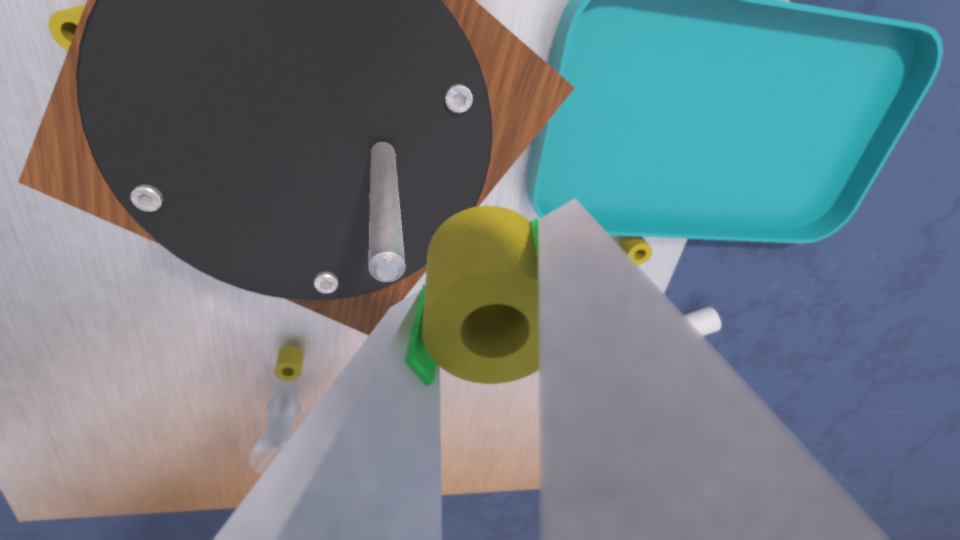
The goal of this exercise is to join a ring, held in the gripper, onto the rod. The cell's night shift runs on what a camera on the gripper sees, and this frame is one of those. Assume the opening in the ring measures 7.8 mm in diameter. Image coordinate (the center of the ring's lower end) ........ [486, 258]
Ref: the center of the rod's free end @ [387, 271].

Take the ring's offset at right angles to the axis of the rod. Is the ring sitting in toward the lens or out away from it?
in
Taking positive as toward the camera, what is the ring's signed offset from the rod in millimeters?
+9.7 mm
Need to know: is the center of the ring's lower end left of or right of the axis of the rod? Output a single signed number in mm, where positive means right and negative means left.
15.2
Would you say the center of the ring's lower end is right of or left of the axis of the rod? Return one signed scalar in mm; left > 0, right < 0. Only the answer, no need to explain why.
-15.2
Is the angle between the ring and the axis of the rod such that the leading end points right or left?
Right
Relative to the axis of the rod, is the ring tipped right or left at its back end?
Left
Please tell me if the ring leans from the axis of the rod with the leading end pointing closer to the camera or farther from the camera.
Farther
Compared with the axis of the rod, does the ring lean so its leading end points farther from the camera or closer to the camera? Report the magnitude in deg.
Farther, 1.5 degrees
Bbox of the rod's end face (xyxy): [376, 262, 397, 280]
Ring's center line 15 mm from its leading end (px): [494, 327]
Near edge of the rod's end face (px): [385, 262]
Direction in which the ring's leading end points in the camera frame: [-0.05, -0.54, 0.84]
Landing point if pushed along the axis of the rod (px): [469, 207]
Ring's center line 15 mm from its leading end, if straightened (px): [510, 328]
